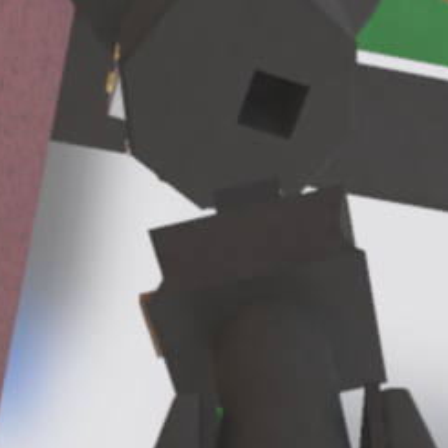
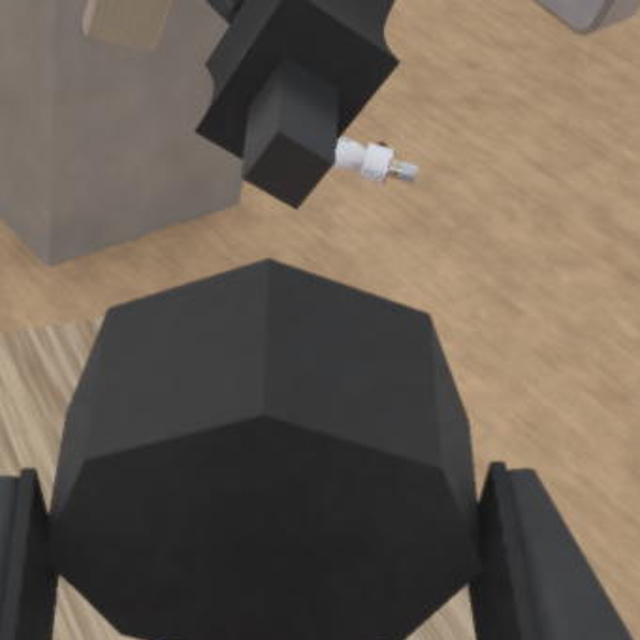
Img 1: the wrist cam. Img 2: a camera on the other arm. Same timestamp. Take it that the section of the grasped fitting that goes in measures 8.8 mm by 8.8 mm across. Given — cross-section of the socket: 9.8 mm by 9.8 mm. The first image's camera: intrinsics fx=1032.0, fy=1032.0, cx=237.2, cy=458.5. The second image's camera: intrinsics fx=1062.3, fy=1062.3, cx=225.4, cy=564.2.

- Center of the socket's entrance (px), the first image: (272, 105)
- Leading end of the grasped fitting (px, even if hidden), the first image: (252, 211)
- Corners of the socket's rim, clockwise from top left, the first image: (255, 68), (310, 87), (289, 140), (236, 123)
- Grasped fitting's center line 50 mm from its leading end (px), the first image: (282, 437)
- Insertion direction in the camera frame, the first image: [-0.05, -0.66, 0.75]
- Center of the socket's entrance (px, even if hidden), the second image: (280, 374)
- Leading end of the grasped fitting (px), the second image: (287, 172)
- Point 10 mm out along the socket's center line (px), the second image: (282, 305)
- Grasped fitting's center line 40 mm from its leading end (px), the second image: (300, 5)
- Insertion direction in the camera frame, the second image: [-0.05, 0.84, -0.55]
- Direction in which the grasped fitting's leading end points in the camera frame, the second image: [-0.08, 0.83, -0.55]
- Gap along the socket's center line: 41.2 mm
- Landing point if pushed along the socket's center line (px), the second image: (281, 415)
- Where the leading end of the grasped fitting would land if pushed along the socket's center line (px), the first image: (238, 92)
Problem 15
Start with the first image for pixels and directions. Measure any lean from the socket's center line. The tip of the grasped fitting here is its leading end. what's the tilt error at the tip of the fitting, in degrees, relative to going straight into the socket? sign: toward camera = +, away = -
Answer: -1.9°
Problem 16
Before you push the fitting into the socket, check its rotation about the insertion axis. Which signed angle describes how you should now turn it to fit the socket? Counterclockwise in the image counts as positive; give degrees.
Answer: -32.2°
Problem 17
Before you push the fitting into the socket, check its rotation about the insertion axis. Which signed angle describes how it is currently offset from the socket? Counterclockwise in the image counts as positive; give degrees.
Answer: +32.2°
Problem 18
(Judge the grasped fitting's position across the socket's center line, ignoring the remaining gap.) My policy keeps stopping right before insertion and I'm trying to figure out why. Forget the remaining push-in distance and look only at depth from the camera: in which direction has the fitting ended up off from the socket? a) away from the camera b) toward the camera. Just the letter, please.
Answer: b
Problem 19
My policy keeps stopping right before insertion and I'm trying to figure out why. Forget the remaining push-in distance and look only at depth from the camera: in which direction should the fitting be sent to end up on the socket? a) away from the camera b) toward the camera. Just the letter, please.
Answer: a
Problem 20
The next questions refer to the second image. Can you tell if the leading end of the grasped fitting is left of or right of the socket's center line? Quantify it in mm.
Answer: Right, 0.2 mm
